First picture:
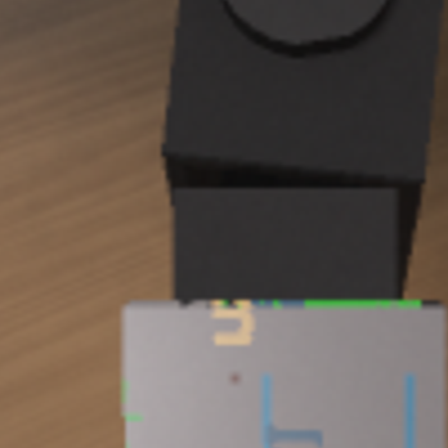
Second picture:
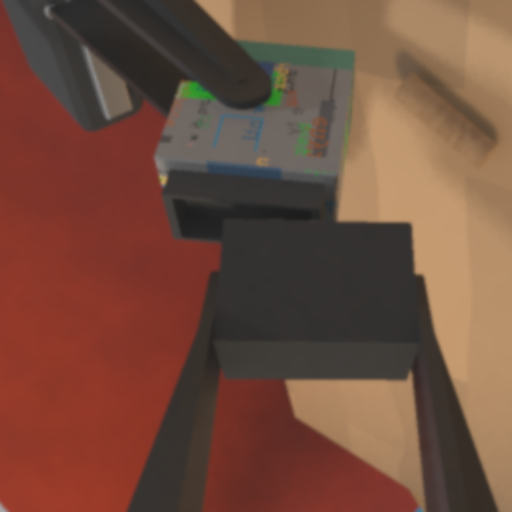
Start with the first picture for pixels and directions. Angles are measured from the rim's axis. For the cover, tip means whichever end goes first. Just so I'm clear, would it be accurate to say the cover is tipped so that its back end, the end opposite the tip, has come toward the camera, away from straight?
No
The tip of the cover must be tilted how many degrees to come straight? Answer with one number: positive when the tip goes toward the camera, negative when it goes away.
-6°
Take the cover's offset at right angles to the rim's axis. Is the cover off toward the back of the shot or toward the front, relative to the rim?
Toward the back
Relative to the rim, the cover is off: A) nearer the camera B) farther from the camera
B
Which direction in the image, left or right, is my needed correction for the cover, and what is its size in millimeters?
Left, 1 mm
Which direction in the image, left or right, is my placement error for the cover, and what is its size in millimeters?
Right, 1 mm
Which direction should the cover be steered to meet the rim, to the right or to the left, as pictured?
It should be steered to the left.
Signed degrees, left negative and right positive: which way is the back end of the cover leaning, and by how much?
+6°
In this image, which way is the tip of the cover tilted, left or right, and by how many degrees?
Left, 6 degrees
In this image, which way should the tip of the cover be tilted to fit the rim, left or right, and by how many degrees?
Right, 6 degrees
